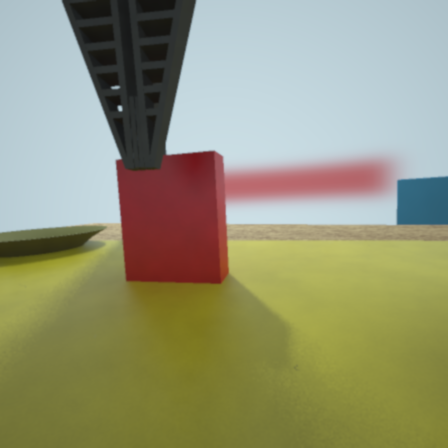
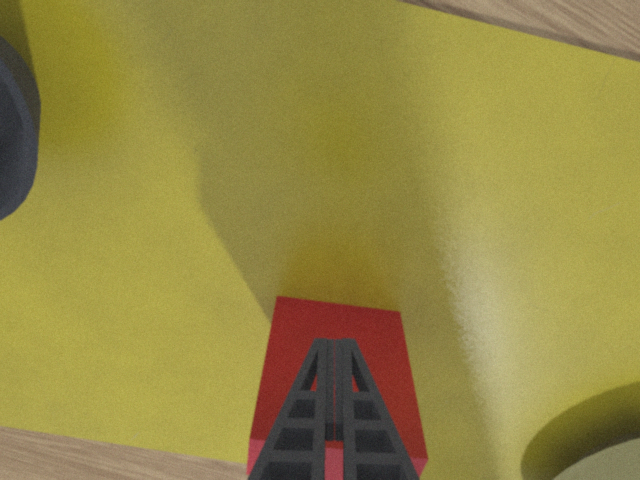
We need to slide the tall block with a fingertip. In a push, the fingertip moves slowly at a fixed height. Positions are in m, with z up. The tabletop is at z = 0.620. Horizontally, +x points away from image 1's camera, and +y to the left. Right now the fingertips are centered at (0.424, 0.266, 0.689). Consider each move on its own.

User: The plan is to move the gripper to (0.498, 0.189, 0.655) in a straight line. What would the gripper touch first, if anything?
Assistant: The tall block

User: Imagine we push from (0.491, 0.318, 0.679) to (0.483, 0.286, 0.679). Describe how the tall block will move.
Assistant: It slides along with almost no turn.

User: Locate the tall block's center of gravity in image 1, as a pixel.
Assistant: (174, 218)
